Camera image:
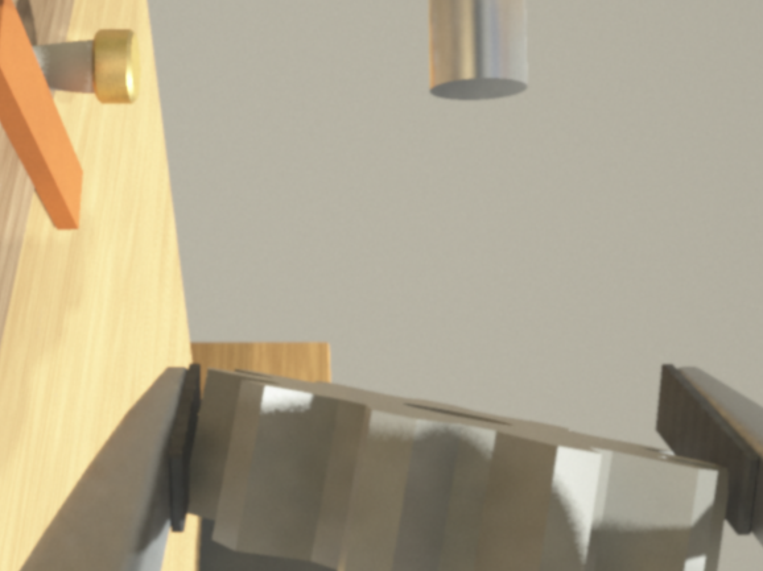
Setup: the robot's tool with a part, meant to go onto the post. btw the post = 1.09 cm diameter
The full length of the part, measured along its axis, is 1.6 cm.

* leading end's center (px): (457, 414)
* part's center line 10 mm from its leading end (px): (442, 501)

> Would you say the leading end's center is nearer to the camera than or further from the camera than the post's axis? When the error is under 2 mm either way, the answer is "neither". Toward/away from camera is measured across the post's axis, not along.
further

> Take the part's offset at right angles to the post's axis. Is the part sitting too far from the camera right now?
Yes
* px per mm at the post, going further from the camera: 2.0
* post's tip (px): (478, 89)
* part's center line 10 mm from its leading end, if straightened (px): (458, 502)
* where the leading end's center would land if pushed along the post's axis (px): (451, 98)
